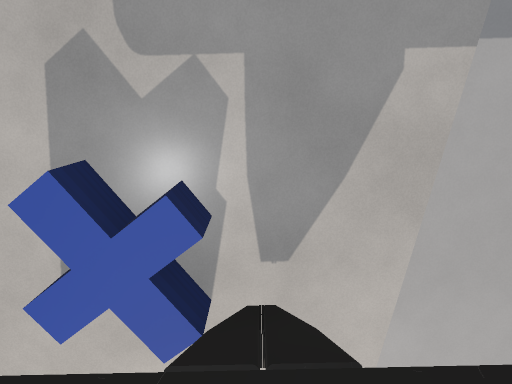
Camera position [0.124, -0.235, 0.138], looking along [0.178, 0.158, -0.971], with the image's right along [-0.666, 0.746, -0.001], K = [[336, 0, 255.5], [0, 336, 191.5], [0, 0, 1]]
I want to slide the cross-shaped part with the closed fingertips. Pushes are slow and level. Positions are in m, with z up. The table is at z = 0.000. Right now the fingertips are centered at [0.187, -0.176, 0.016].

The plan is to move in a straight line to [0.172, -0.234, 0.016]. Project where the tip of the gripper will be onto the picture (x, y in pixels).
[176, 208]

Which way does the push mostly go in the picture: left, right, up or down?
up

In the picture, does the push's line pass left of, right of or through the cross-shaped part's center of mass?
Right of it

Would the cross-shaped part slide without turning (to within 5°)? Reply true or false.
false

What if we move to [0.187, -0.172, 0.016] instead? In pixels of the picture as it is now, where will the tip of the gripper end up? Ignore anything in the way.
[270, 328]

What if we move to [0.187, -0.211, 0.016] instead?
[197, 271]
